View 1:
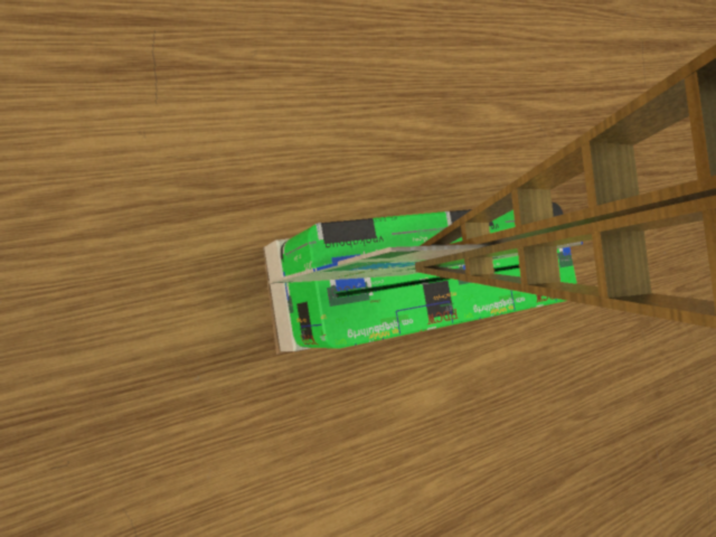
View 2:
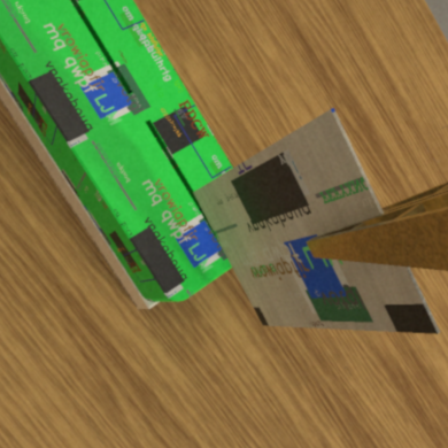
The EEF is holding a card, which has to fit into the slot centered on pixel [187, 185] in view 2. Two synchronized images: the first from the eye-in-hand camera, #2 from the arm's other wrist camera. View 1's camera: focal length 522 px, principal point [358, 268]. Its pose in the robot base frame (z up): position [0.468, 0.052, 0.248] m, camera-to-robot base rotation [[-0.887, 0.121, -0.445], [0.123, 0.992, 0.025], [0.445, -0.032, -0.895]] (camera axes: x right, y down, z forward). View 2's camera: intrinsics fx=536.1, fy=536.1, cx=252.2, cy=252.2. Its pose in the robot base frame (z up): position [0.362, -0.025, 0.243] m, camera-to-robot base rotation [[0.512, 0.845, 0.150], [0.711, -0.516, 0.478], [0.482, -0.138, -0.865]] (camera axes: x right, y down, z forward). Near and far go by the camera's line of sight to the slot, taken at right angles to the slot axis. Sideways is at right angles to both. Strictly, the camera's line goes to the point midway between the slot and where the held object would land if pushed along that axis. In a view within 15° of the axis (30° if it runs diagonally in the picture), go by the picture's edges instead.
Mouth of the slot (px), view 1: [396, 285]
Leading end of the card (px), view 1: [340, 278]
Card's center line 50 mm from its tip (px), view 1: [411, 263]
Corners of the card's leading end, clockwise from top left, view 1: [272, 280], [400, 273], [400, 275], [272, 283]
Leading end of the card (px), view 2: [229, 259]
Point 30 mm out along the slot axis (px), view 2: [215, 166]
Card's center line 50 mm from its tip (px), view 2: [301, 243]
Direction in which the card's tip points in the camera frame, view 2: [-0.43, 0.10, 0.90]
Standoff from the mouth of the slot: 11.9 mm
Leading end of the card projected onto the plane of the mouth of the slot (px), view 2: [217, 261]
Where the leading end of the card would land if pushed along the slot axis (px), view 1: [327, 281]

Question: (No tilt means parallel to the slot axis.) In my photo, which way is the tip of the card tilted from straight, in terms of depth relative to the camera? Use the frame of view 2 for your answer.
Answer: Toward the camera

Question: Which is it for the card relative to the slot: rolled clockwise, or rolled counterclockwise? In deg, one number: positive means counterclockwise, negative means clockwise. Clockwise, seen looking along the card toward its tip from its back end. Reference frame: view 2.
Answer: -4.3

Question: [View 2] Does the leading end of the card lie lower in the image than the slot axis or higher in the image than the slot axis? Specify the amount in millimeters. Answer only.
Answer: Lower, 30.8 mm
